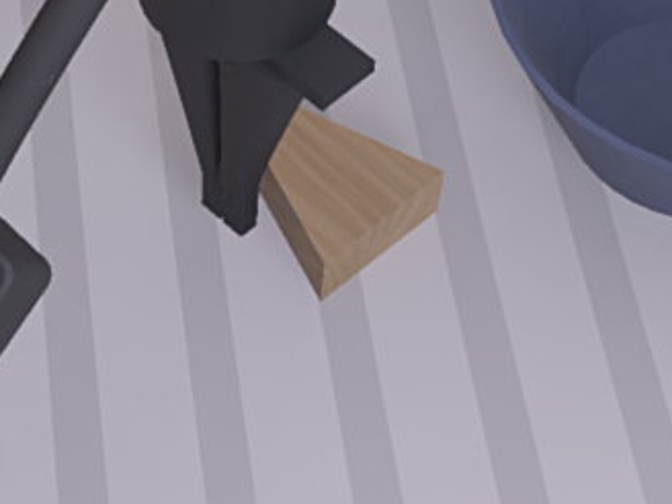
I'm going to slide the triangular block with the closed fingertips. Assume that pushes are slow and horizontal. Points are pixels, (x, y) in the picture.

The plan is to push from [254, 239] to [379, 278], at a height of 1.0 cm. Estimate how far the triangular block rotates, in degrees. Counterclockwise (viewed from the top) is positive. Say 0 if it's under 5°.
28
